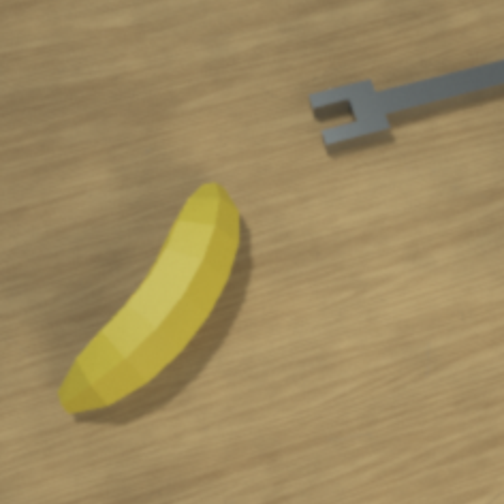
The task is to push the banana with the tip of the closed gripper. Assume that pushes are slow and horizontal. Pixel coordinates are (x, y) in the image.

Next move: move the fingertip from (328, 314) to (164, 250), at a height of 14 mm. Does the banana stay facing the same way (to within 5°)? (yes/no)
no
